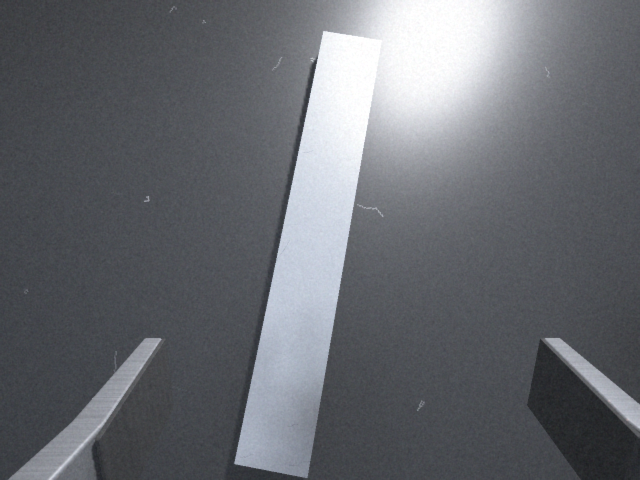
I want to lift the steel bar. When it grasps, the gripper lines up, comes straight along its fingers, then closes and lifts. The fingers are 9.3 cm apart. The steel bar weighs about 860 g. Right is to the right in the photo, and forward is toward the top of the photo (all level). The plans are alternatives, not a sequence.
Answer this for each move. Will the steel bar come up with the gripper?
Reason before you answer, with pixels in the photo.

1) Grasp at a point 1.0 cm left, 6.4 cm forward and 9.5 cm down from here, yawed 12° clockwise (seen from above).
Open fingertips: (227, 205) and (402, 242)
Their height above the table: 1.2 cm
Way in: clear.
The fingers overlap it by 0.9 cm from their tips.
Width at the pads: 3.3 cm
Once gripped, the pads press on it head-on.
Weight: about 860 g
Center of mass: (316, 230)
The pads can hold that.
Answer: Yes.

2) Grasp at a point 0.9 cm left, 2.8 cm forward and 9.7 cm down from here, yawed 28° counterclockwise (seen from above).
Open fingertips: (231, 339) and (394, 252)
Their height above the table: 1.0 cm
Way in: clear.
The fingers overlap it by 1.1 cm from their tips.
They meet a corner or a slope.
That's too steep for friction to hold.
Answer: No.

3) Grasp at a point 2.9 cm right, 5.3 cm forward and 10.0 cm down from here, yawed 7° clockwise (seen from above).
Open fingertips: (301, 235) and (476, 257)
Their height above the table: 0.7 cm
Way in: a finger hits the steel bar at (294, 261).
Answer: No.

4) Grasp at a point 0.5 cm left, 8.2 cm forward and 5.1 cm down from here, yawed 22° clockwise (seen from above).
Open fingertips: (227, 117) and (431, 196)
Their height above the table: 5.7 cm
Way in: clear.
Between the pads: nothing. They close 4.3 cm short of it.
Answer: No.

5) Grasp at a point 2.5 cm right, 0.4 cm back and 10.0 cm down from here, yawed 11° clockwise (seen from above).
Open fingertips: (293, 343) and (477, 378)
Their height above the table: 0.7 cm
Way in: a finger hits the steel bar at (282, 375).
Answer: No.
